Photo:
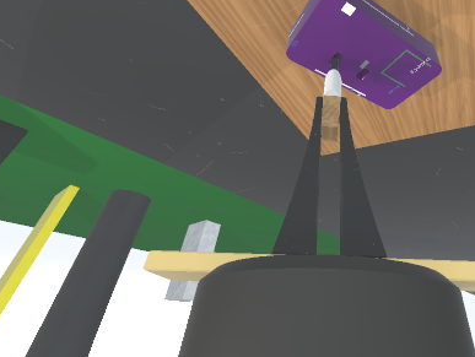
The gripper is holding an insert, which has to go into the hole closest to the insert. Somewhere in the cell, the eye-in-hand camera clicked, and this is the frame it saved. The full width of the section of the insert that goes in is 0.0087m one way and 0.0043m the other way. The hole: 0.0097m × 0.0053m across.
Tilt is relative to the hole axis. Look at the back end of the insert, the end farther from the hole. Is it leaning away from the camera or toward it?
Away

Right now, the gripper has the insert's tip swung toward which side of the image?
Right

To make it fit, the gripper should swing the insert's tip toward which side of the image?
Left

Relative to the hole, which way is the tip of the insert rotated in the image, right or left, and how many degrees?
Right, 2 degrees

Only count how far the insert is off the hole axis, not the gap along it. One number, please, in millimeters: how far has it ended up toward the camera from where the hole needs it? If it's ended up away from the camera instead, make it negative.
-2.4 mm

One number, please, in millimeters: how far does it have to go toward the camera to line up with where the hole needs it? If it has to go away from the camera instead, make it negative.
+2.4 mm

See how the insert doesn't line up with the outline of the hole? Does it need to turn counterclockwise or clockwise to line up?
clockwise
